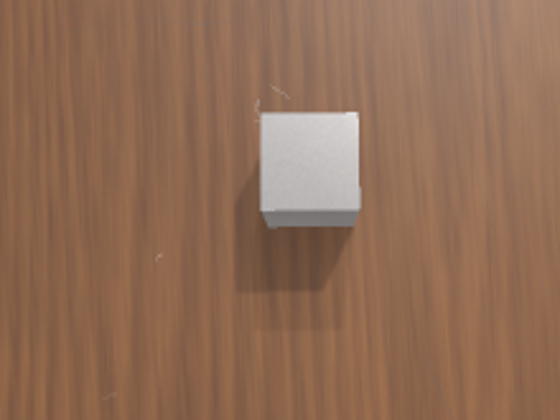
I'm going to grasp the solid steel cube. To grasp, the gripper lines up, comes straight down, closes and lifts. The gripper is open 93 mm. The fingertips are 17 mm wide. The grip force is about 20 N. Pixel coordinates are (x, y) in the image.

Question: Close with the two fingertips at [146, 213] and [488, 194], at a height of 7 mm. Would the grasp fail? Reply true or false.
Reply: false
